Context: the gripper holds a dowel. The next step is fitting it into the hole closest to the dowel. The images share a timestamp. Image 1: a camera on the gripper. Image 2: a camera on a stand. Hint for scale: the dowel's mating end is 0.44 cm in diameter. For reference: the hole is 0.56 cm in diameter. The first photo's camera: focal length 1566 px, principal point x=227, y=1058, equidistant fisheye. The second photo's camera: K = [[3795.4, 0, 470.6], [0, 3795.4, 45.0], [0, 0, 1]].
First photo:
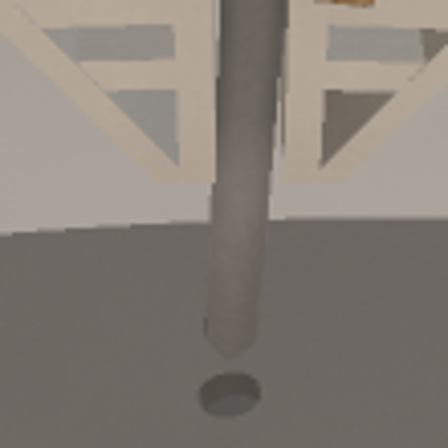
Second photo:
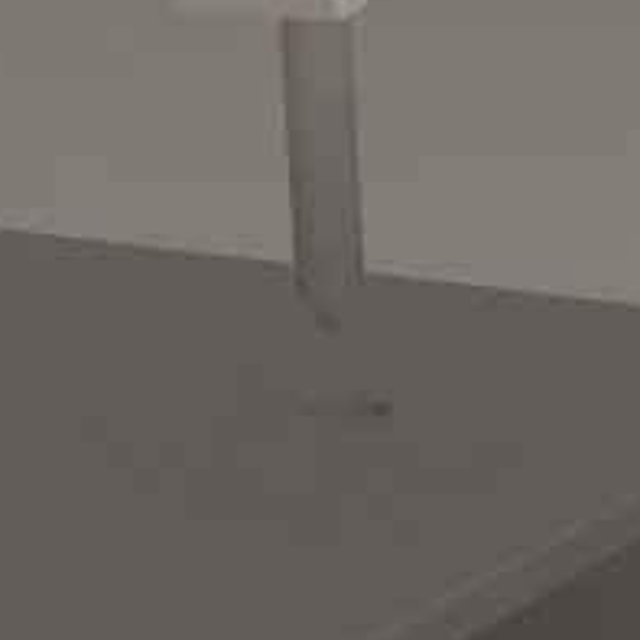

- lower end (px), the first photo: x=229, y=355
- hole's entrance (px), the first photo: x=229, y=394
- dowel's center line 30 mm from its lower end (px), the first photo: x=249, y=57
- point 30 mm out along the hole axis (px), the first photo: x=171, y=119
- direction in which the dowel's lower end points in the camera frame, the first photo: [-0.05, 0.37, 0.93]
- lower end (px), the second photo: x=332, y=327
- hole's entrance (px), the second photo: x=348, y=409
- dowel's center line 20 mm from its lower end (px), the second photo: x=316, y=33
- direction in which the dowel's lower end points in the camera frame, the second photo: [0.04, 0.95, 0.32]
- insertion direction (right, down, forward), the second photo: [-0.01, 0.99, 0.15]
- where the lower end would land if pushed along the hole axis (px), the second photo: x=332, y=411
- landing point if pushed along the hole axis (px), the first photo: x=238, y=400

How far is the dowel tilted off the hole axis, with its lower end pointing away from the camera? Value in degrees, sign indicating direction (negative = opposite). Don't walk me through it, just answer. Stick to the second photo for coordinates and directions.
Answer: 10

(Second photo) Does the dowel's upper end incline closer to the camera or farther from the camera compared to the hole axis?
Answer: closer

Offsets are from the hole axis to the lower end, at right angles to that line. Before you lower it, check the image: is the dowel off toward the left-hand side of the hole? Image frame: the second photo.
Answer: Yes

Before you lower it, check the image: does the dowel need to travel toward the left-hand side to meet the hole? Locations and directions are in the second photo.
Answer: No

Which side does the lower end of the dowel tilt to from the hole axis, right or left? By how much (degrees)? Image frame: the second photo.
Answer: right, 3 degrees

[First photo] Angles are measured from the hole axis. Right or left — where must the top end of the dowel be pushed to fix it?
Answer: It must be pushed to the left.

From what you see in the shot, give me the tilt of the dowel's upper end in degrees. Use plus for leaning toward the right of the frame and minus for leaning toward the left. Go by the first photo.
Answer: 11°
